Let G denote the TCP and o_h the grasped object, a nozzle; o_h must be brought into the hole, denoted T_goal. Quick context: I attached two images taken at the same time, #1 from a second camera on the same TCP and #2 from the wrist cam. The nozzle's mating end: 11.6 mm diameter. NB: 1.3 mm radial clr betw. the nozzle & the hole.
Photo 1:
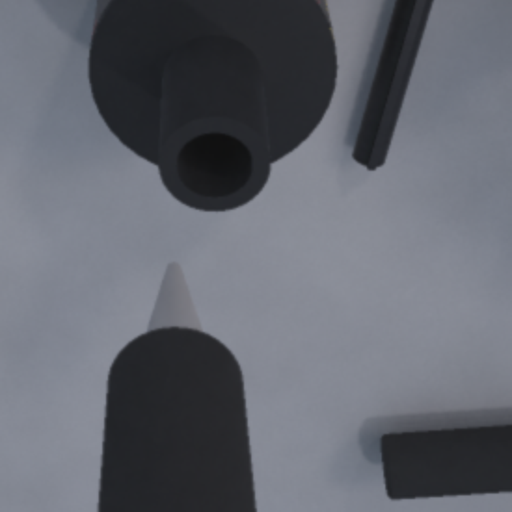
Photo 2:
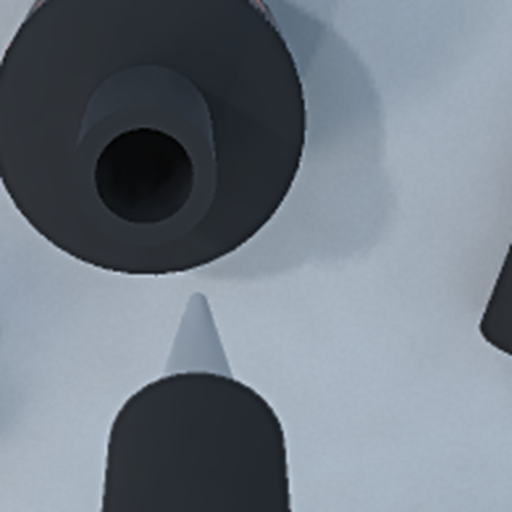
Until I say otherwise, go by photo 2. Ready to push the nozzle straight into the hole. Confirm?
Not yet. Tilt the nozzle's tail end 9 deg toward the top of the picture, pivoting on its tip. Move the nozzle 7 mm left and 6 mm toward the top of the picture. Then push it straight in.
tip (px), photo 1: (173, 268)
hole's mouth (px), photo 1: (214, 165)
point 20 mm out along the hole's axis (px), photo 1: (216, 227)
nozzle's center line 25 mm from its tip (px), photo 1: (174, 352)
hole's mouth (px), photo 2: (144, 176)
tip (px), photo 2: (197, 301)
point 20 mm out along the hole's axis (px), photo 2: (142, 212)
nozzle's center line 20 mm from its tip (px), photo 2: (197, 383)
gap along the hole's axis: 40 mm
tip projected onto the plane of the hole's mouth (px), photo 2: (193, 215)
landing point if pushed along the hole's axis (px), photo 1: (177, 137)

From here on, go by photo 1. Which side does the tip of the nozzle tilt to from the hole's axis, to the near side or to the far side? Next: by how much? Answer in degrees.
far side, 9 deg

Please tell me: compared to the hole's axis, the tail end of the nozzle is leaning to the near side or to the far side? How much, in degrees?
near side, 9 deg
